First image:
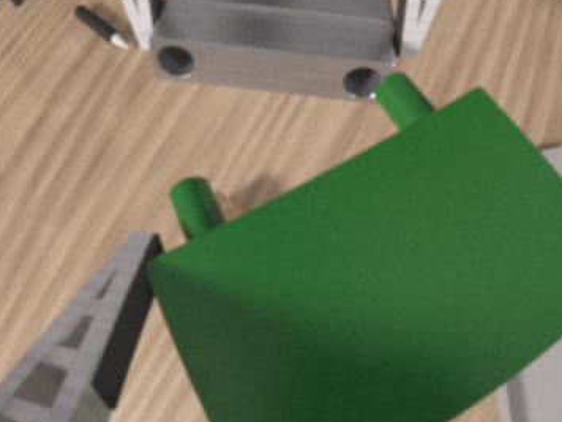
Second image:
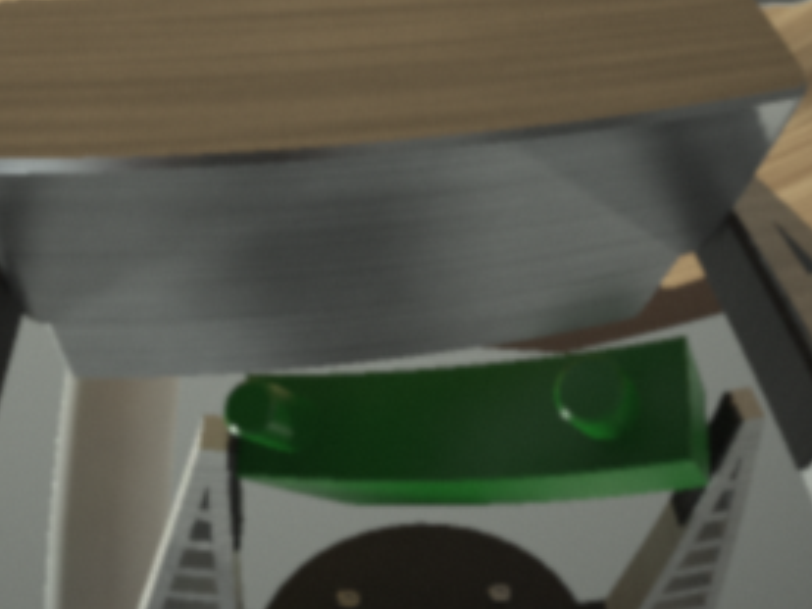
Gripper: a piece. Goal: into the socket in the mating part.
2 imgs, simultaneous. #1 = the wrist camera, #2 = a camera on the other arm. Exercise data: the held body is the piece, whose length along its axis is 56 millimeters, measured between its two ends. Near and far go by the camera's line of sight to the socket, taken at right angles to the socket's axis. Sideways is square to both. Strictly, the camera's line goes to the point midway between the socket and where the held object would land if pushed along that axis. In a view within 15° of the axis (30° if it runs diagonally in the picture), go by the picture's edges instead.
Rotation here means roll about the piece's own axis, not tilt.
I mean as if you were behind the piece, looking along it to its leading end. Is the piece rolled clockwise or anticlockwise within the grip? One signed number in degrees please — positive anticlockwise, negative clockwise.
5
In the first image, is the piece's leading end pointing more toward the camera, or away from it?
away
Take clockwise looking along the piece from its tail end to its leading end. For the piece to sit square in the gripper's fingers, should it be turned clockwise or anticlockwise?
clockwise
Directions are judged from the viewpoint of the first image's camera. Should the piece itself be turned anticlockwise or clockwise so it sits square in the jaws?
clockwise
